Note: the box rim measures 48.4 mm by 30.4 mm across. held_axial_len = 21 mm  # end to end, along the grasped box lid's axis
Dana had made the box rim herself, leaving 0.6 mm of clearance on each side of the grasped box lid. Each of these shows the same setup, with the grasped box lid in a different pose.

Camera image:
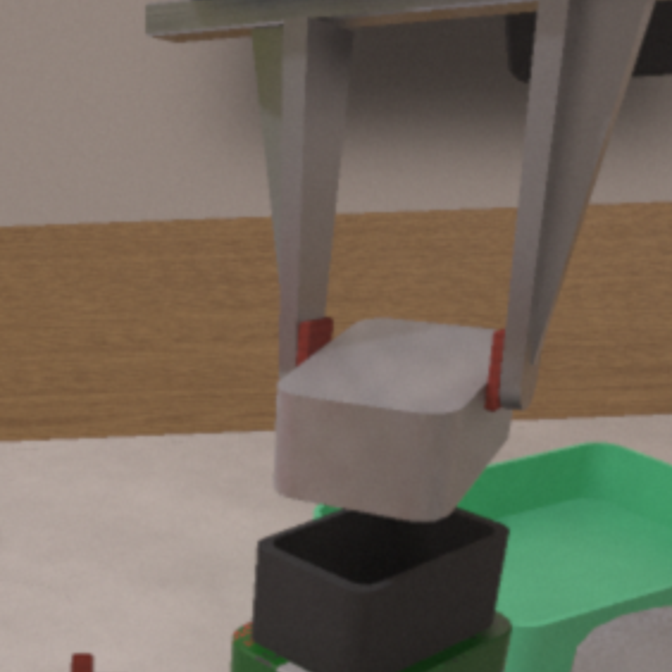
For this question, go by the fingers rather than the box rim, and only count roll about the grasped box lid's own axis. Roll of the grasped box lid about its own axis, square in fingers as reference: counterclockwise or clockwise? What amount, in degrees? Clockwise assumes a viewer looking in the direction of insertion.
Counterclockwise, 0.6°
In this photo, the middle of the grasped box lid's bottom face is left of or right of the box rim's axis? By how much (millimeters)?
Right, 0.2 mm
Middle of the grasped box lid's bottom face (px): (394, 460)
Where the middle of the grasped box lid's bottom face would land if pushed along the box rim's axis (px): (384, 536)

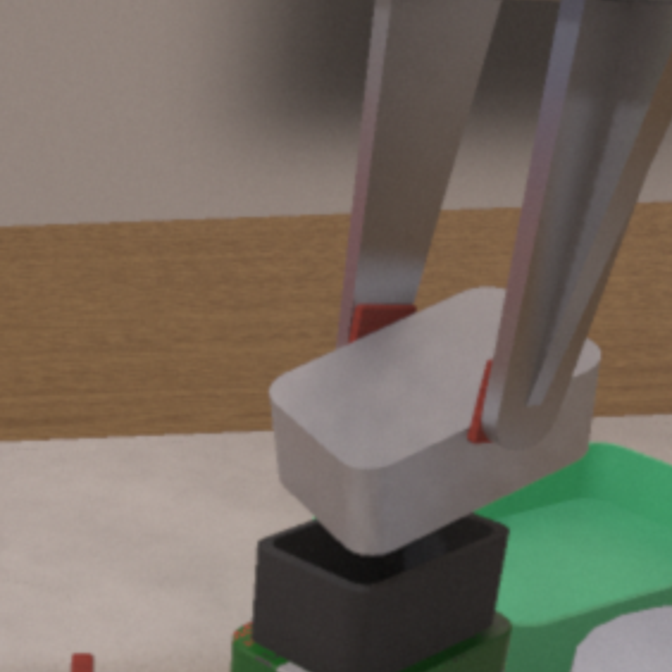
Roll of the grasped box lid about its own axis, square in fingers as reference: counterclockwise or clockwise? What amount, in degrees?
Clockwise, 1.4°
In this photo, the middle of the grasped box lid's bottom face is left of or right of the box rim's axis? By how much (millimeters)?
Right, 6.6 mm
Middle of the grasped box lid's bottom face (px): (428, 460)
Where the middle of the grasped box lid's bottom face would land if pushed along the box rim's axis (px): (416, 551)

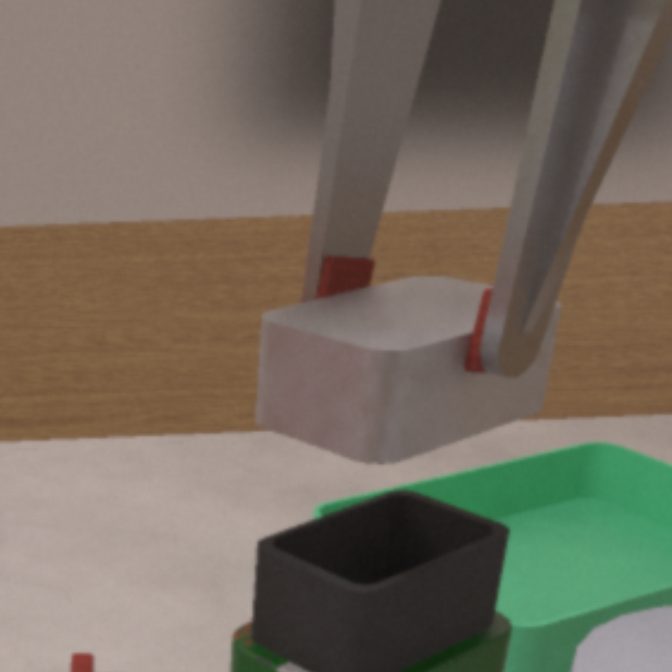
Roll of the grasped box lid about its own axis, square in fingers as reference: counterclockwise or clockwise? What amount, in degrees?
0.0°
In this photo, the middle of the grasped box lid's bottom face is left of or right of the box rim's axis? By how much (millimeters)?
0.0 mm
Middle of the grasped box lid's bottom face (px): (399, 414)
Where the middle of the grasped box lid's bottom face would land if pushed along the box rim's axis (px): (384, 536)

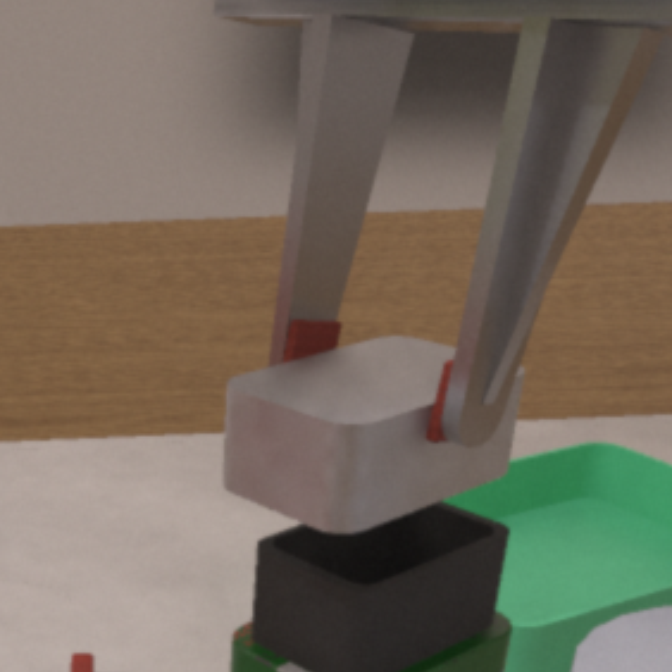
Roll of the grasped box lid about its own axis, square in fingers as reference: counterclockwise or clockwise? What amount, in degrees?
0.0°
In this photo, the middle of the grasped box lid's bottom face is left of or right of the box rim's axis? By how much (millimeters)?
Left, 5.0 mm
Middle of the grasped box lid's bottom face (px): (365, 477)
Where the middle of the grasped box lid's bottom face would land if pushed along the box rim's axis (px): (357, 547)

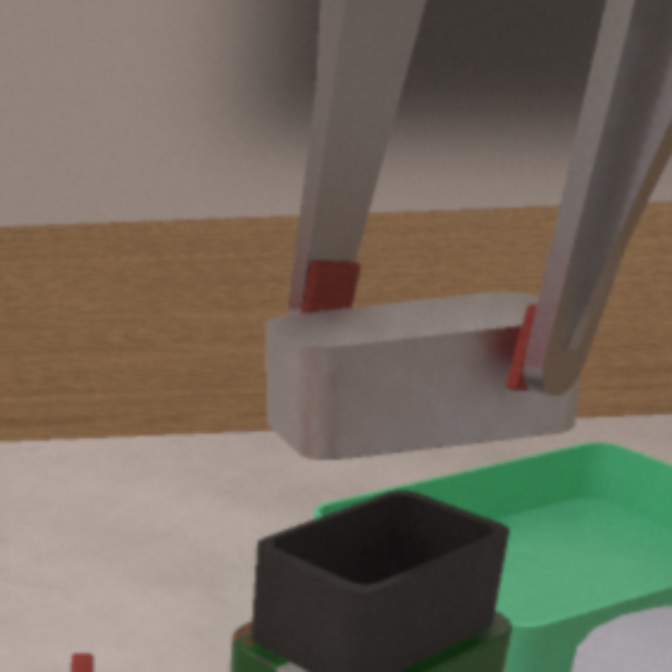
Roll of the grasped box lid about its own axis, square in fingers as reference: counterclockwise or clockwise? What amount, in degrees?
Clockwise, 31.0°
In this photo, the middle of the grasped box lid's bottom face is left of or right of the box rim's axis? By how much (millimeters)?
Right, 3.0 mm
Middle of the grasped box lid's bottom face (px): (414, 424)
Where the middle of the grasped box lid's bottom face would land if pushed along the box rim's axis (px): (398, 542)

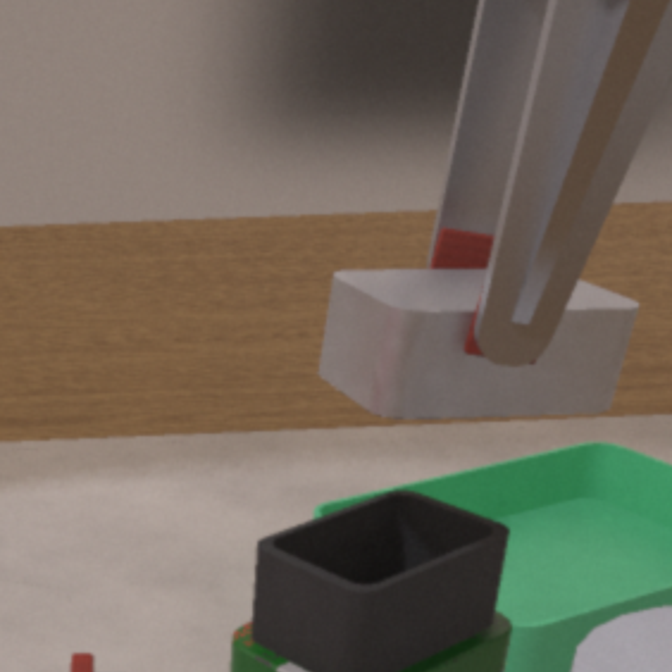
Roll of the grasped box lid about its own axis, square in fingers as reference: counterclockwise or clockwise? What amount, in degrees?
Counterclockwise, 17.7°
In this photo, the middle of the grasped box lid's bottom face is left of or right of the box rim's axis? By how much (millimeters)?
Right, 11.0 mm
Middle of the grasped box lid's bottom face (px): (460, 390)
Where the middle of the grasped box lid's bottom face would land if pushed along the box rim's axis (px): (442, 511)

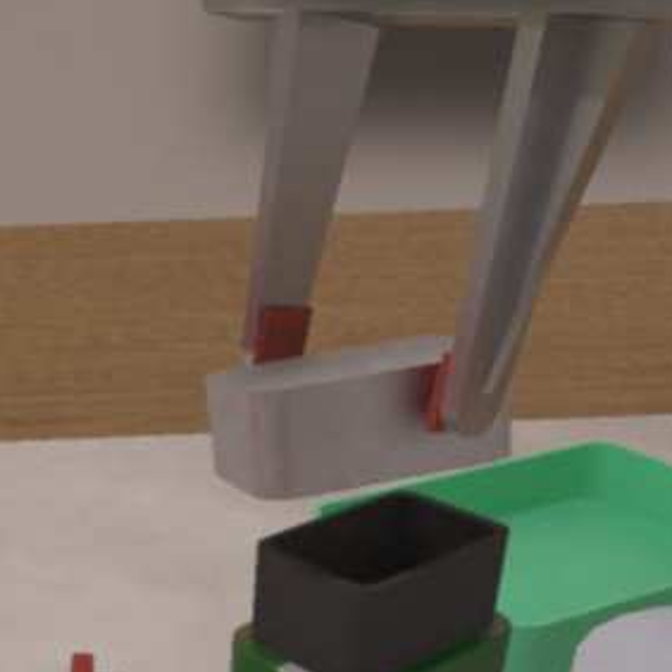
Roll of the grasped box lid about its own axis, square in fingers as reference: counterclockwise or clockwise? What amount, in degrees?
Clockwise, 24.2°
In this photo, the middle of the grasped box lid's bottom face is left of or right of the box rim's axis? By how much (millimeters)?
Left, 6.8 mm
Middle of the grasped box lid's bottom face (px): (357, 464)
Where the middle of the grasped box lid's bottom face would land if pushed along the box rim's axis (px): (349, 538)

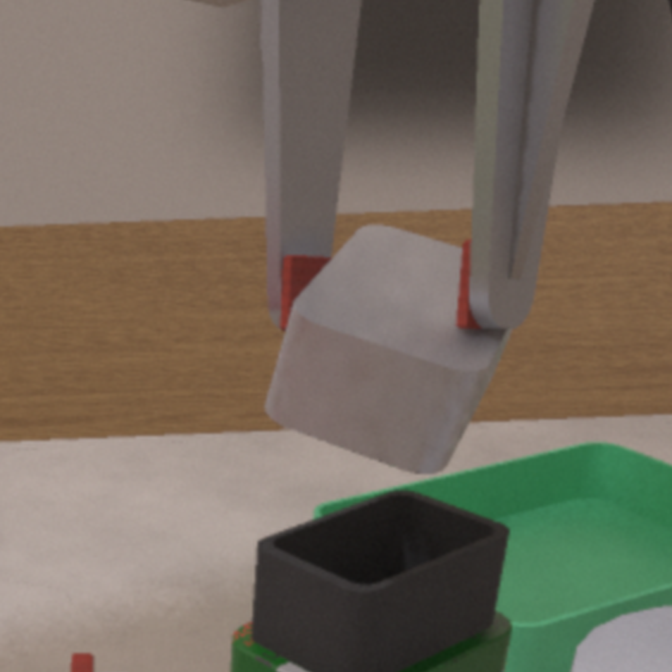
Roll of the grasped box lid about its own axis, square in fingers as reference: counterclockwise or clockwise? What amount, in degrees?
Counterclockwise, 26.8°
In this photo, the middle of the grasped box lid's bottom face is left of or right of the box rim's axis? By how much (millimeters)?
Left, 3.5 mm
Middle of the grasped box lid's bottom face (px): (383, 390)
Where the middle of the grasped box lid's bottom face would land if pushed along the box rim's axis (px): (365, 544)
